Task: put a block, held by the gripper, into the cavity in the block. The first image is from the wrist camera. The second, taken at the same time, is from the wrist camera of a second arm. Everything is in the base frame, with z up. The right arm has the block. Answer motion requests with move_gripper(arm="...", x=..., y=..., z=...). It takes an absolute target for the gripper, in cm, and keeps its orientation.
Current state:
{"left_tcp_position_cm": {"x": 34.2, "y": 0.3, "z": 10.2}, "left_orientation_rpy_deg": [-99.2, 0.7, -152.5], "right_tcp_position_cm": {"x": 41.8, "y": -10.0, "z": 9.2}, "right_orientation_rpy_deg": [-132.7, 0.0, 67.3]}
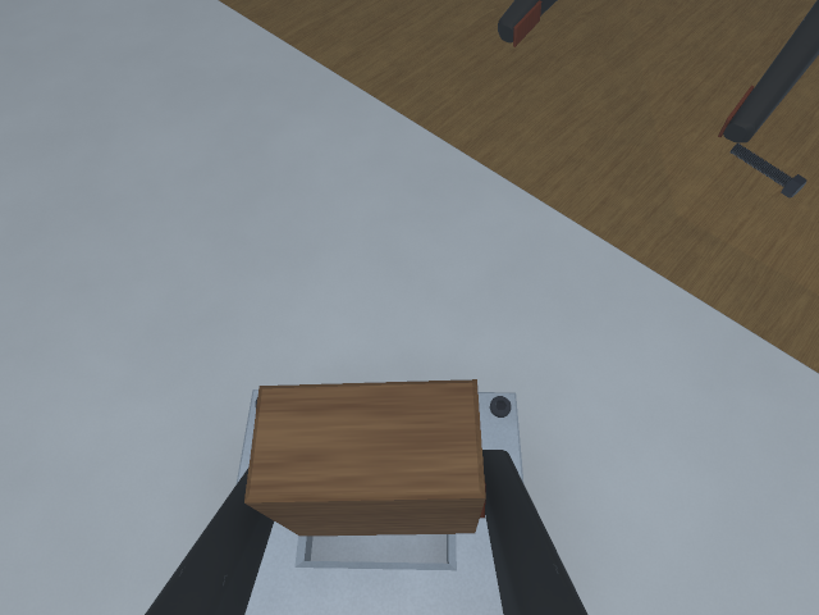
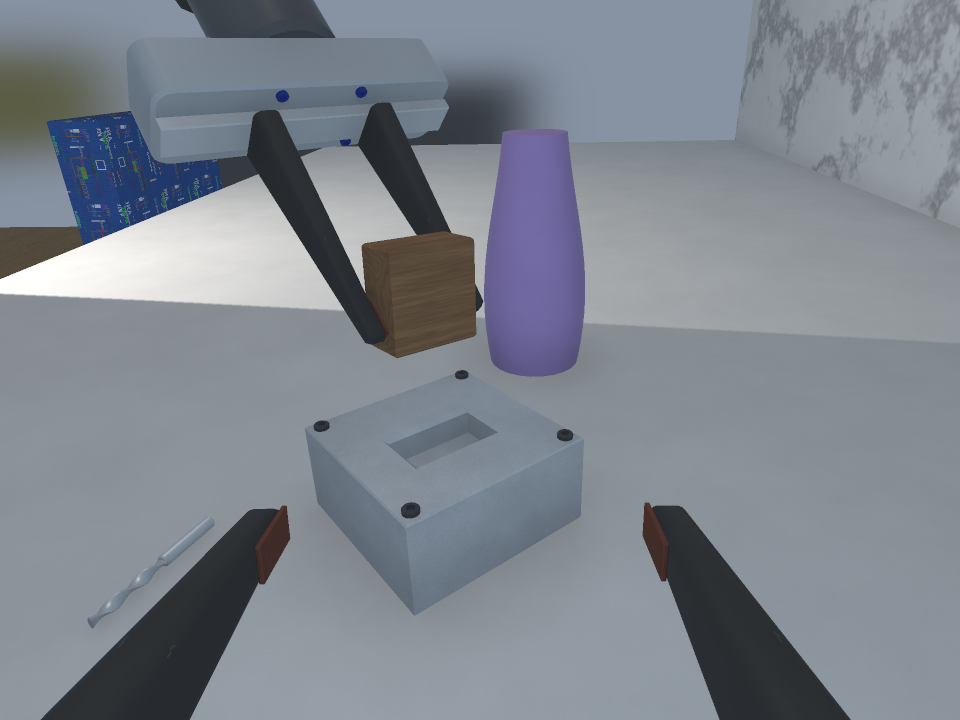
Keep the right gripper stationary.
move_gripper(arm="right", x=41.8, y=-10.0, z=9.2)
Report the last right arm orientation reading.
[-132.7, 0.0, 67.3]
